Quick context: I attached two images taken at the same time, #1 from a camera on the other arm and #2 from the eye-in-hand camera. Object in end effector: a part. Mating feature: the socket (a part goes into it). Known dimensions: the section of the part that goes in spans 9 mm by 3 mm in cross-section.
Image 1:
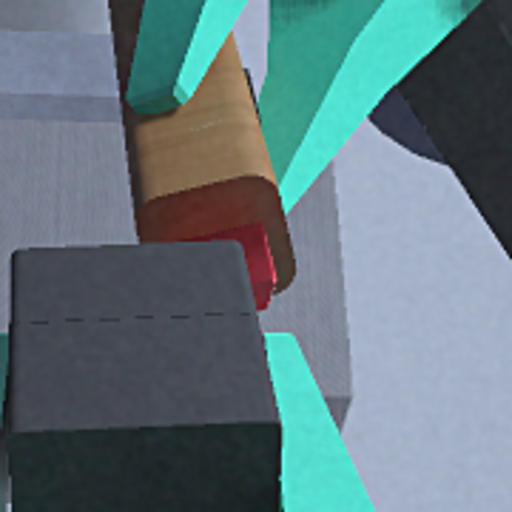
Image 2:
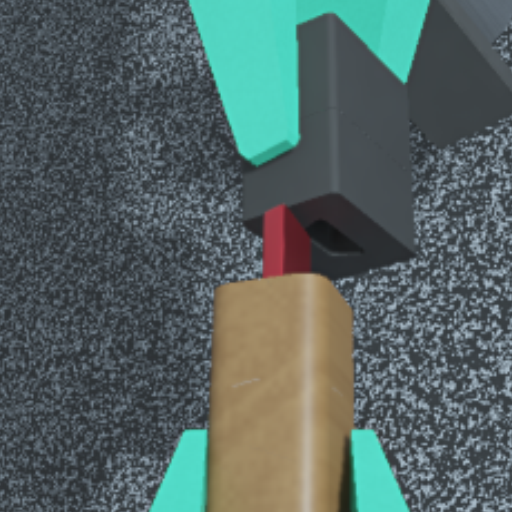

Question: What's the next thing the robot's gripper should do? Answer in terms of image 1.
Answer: Roll the part 13.2° counterclockwise, as seen from its tail end. Move the part 8 mm left and 2 mm closer to the camera. Then push it straight in.
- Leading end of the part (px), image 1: (228, 304)
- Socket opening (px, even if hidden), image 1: (128, 311)
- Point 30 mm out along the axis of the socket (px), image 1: (111, 143)
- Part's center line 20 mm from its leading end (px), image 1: (205, 193)
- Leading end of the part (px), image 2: (285, 223)
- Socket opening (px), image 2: (330, 240)
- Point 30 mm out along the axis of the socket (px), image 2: (336, 489)
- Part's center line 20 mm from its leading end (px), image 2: (282, 392)
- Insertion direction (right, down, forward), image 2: [0.00, -0.92, 0.39]
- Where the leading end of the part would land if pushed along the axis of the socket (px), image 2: (285, 212)
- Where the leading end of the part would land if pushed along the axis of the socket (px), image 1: (230, 313)
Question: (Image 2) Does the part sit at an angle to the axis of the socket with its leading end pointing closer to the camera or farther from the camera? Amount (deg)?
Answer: 0.9° closer
